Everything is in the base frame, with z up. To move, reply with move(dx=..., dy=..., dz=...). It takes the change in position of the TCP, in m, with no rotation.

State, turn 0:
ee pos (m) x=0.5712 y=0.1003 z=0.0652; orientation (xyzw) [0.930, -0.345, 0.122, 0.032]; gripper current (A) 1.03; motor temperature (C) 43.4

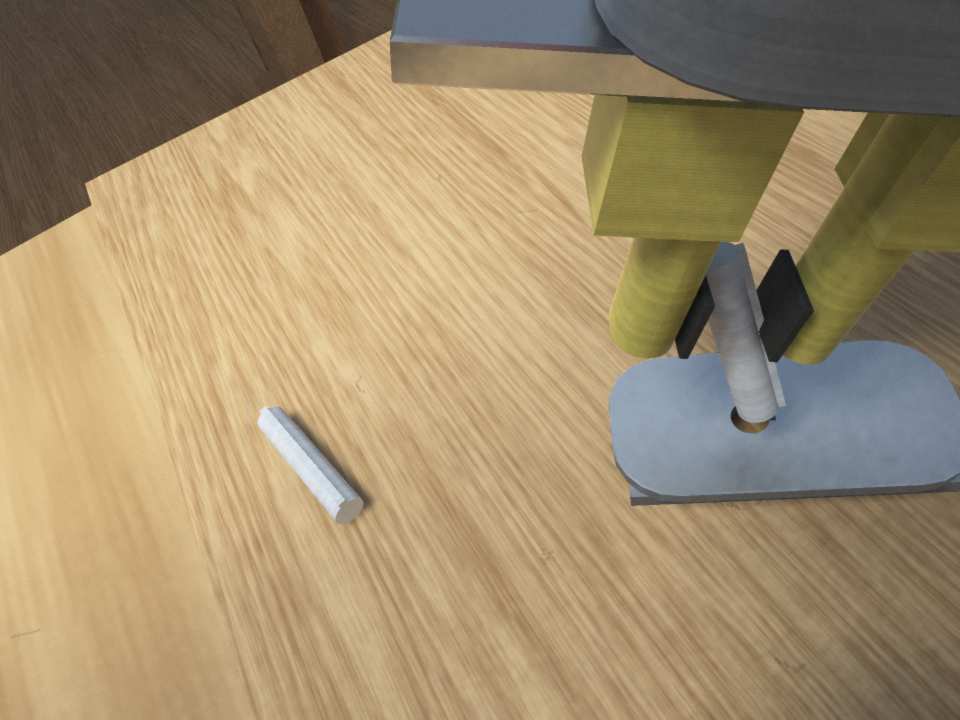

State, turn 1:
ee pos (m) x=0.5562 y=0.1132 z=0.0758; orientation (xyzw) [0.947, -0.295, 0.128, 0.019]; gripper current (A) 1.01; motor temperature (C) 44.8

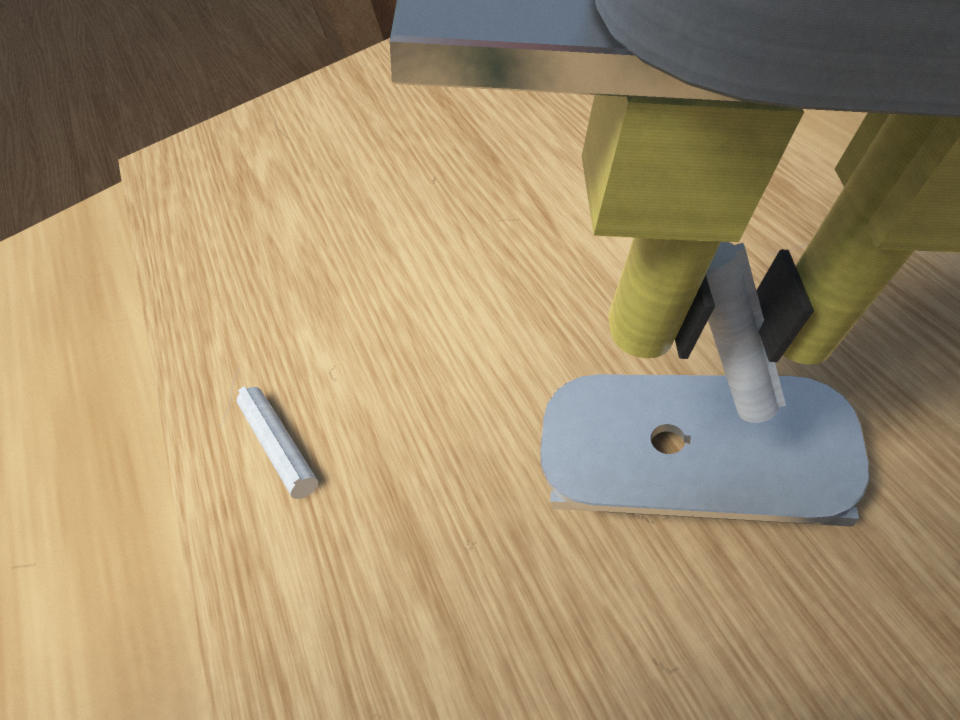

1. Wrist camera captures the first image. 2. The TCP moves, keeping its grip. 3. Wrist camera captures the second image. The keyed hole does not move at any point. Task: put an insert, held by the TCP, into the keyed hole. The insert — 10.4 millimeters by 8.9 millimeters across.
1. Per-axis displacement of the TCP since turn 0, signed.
x=-0.0150 y=0.0129 z=0.0106
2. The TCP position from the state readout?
x=0.5562 y=0.1132 z=0.0758
